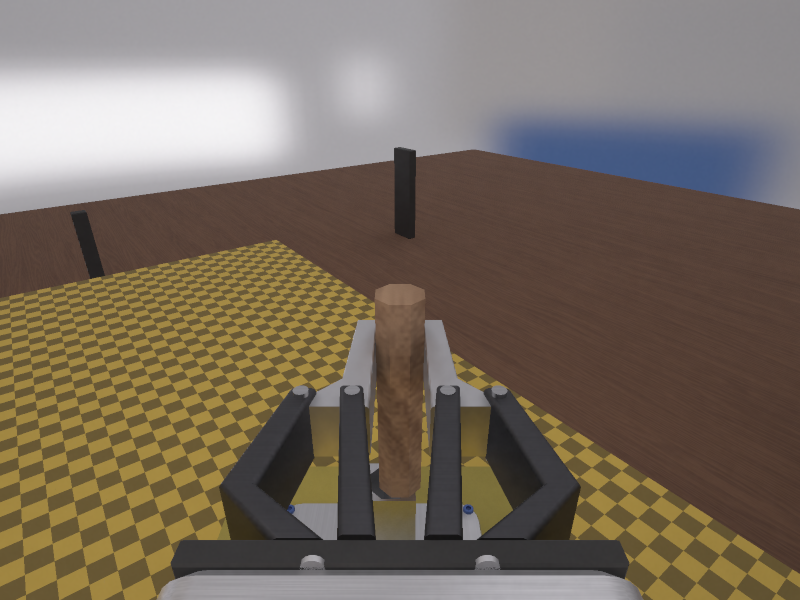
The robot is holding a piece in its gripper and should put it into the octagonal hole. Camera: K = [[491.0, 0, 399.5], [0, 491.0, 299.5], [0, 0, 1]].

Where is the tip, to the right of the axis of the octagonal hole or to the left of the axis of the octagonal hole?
Right
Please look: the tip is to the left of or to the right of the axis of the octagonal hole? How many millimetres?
Right, 4.0 mm
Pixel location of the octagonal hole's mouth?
(390, 481)
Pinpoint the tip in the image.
(399, 481)
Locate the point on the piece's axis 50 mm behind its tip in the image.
(399, 387)
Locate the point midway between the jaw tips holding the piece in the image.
(399, 341)
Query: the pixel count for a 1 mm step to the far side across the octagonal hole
1.8
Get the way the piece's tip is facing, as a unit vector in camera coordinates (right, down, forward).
[0.00, 0.90, 0.44]
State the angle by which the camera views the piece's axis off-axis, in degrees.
44 degrees
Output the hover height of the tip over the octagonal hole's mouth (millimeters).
0.2 mm
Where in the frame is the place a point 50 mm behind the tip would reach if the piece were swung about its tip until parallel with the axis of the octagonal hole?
(399, 387)
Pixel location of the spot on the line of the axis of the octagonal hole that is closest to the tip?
(390, 481)
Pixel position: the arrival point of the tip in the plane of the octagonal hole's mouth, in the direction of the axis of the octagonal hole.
(400, 481)
